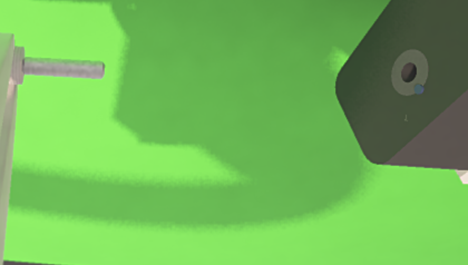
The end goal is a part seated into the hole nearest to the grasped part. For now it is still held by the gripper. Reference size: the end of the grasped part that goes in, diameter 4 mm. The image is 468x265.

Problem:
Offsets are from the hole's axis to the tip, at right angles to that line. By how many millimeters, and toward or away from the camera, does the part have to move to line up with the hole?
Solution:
4.8 mm away from the camera.
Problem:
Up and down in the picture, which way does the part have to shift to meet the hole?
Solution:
Up
